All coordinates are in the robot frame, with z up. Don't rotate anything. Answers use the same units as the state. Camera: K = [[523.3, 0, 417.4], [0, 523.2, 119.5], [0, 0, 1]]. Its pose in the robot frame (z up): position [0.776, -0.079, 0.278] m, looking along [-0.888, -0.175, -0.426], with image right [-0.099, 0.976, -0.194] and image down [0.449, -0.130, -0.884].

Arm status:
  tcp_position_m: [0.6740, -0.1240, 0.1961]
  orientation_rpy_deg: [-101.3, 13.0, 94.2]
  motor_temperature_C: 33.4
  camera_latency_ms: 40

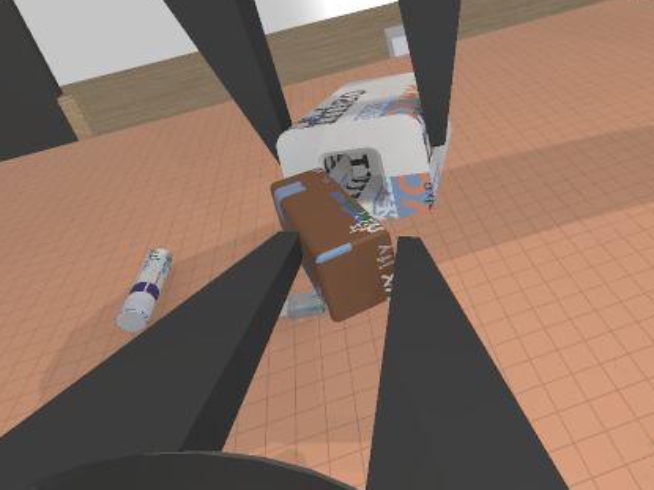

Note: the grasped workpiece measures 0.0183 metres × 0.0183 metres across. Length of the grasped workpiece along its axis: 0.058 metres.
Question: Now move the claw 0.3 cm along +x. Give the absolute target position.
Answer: [0.6770, -0.1240, 0.1961]

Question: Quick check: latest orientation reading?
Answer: [-101.3, 13.0, 94.2]

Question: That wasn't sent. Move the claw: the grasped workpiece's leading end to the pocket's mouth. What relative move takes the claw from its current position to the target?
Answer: [-0.0107, 0.0146, -0.0020]
